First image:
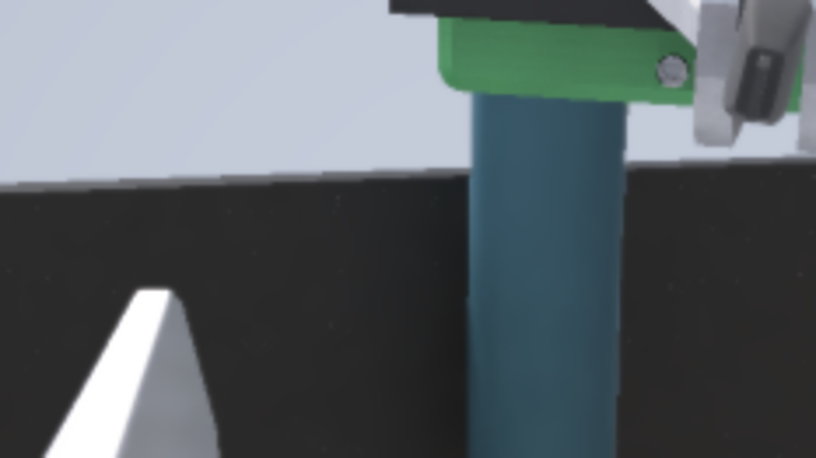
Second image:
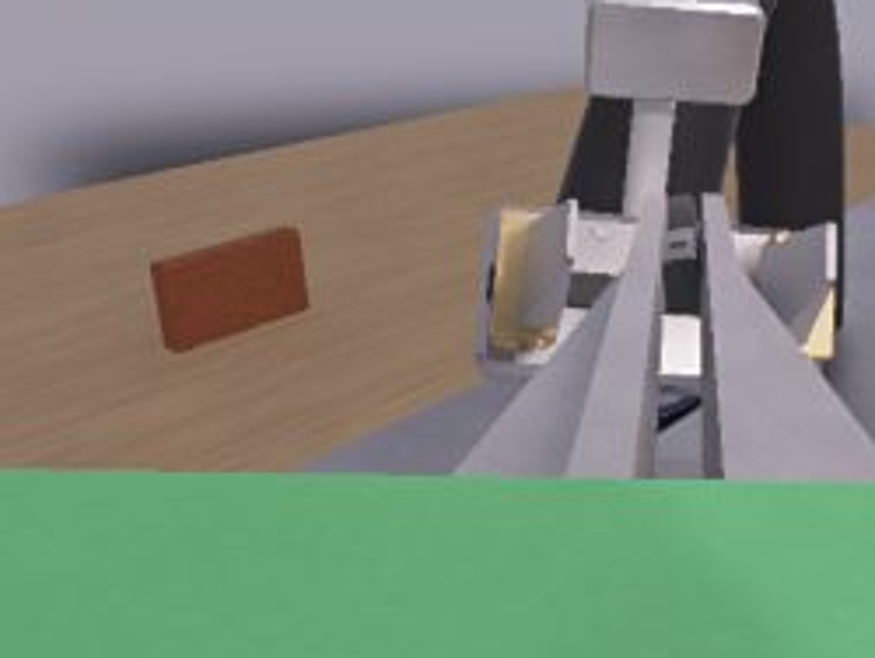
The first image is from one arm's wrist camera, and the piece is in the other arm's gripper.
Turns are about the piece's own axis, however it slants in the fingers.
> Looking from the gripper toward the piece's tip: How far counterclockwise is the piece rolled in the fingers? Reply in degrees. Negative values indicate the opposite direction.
10
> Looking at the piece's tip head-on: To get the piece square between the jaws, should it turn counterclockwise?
Yes
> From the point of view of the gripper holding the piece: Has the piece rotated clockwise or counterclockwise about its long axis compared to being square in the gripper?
Counterclockwise
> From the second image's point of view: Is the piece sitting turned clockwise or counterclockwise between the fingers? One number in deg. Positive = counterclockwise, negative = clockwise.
10
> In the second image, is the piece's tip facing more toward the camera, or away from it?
Away
